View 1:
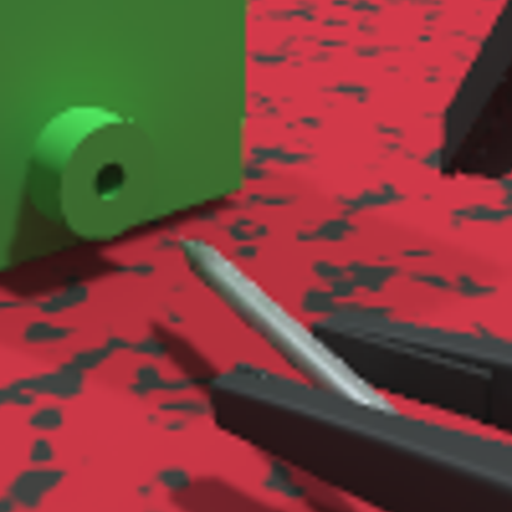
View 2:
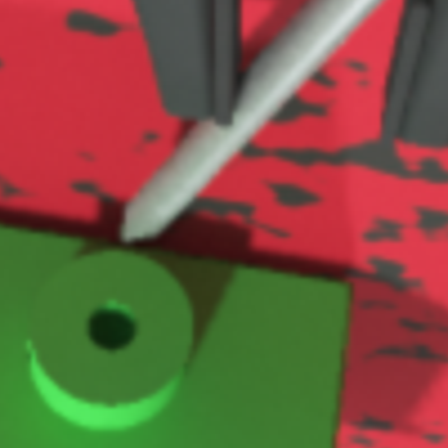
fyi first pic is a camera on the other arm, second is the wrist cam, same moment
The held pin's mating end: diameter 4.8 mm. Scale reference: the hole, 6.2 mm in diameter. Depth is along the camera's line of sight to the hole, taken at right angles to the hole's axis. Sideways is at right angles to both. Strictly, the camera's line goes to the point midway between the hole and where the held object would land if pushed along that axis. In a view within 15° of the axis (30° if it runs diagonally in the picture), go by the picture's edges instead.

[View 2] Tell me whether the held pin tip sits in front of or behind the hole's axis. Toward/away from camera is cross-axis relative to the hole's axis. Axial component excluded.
behind
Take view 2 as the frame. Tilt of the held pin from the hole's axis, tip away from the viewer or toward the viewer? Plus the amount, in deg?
away, 1 deg
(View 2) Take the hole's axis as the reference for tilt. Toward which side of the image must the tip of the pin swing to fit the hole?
Right
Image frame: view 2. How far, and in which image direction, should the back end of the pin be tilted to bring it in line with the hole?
16° to the left
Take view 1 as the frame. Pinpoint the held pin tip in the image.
[181, 240]
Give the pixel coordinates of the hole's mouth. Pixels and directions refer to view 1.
[109, 180]
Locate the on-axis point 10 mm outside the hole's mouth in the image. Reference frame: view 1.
[149, 199]
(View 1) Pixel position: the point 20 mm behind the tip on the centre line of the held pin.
[240, 294]
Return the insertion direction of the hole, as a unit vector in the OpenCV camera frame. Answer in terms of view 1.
[-0.64, -0.23, 0.73]
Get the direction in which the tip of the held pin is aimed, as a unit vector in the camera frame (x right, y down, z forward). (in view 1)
[-0.40, -0.28, 0.87]
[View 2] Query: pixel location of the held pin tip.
[125, 236]
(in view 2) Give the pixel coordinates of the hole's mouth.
[112, 326]
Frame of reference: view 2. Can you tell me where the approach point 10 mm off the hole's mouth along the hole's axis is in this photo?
[115, 297]
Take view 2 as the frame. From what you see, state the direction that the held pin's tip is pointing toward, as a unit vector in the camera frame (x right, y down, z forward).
[-0.42, 0.45, 0.79]
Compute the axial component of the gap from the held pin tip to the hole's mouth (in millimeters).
18.0 mm
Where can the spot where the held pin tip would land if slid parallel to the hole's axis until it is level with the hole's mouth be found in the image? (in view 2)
[119, 294]
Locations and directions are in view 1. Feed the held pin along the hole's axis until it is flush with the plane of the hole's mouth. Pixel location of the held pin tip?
[109, 205]
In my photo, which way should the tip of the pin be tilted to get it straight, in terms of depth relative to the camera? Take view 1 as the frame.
Toward the camera
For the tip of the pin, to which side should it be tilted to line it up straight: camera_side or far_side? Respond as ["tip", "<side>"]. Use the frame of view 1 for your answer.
["tip", "camera_side"]
